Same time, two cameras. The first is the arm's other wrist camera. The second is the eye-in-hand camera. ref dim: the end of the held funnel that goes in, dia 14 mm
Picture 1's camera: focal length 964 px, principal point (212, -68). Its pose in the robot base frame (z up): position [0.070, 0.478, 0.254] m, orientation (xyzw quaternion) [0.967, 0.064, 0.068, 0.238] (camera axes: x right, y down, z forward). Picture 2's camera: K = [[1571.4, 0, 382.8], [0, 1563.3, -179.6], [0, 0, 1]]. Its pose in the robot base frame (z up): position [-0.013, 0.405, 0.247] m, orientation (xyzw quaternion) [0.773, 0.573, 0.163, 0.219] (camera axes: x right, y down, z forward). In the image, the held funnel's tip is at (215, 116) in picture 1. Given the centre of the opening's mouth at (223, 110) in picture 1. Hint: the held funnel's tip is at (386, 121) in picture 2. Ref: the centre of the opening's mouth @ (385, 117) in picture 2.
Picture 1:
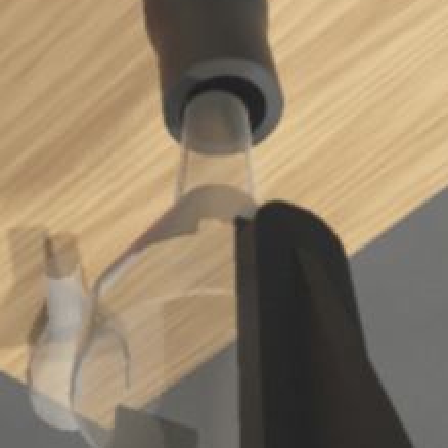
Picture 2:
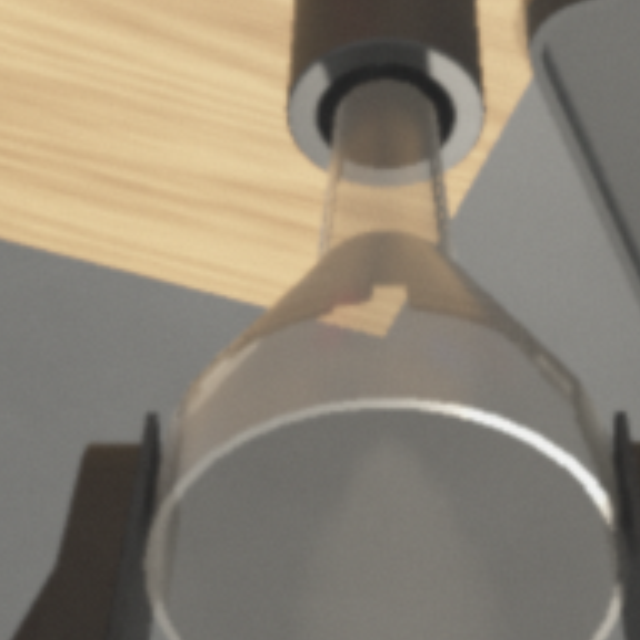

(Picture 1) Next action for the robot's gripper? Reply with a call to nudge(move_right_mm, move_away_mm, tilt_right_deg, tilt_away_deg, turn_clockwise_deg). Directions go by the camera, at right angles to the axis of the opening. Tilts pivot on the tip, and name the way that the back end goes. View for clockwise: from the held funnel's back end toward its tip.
nudge(1.6, 1.1, 5, 4, 0)
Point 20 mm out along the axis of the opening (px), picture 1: (237, 186)
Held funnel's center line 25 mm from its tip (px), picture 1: (216, 212)
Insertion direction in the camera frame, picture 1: [-0.10, -0.47, 0.88]
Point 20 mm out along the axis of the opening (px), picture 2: (386, 251)
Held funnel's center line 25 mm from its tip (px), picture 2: (386, 276)
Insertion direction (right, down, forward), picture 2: [0.00, -0.53, 0.85]
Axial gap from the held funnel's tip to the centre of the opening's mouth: 3 mm
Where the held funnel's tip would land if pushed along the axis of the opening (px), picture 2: (386, 104)
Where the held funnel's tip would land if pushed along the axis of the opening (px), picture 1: (214, 107)
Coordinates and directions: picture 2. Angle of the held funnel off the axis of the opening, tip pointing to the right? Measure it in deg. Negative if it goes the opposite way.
0
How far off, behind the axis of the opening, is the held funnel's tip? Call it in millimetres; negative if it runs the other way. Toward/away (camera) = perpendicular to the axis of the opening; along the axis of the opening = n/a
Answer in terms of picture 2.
-2
